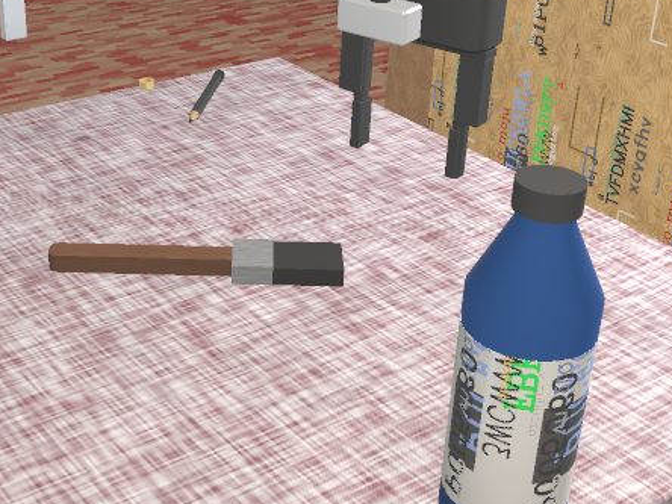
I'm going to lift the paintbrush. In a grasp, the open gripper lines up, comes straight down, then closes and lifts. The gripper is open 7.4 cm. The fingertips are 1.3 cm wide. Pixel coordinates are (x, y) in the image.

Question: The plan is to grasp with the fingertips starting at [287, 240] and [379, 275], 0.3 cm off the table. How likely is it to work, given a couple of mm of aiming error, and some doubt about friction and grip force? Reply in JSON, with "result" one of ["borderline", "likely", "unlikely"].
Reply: {"result": "unlikely"}
